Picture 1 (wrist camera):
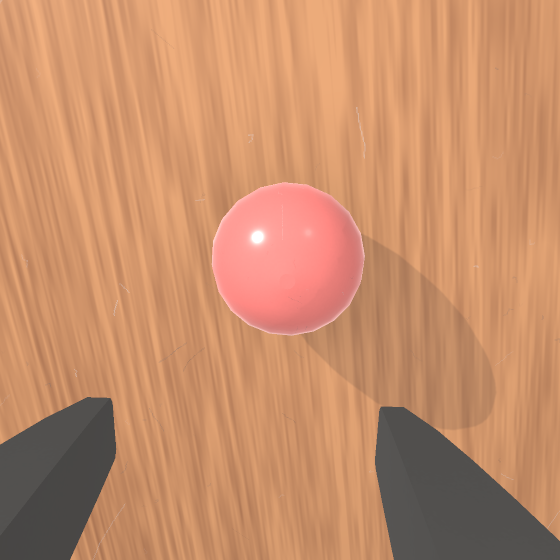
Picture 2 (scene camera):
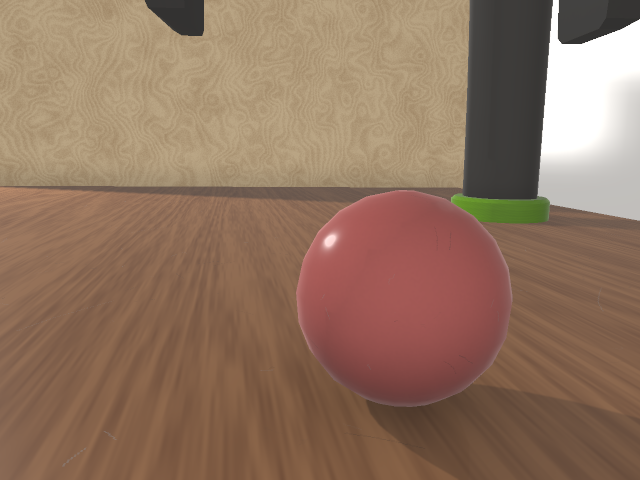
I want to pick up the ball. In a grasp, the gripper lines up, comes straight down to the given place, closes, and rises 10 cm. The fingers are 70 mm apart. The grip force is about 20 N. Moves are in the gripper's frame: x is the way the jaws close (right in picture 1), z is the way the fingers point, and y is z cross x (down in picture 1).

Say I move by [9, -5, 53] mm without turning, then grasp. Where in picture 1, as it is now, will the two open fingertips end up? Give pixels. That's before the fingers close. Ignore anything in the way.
[184, 333] and [379, 339]

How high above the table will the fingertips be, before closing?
32 mm

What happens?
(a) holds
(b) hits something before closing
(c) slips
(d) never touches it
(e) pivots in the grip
c

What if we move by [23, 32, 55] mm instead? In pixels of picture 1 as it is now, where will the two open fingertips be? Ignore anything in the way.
[225, 419] and [408, 425]

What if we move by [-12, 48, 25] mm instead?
[111, 507] and [318, 514]

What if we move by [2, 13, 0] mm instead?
[126, 466] and [382, 475]
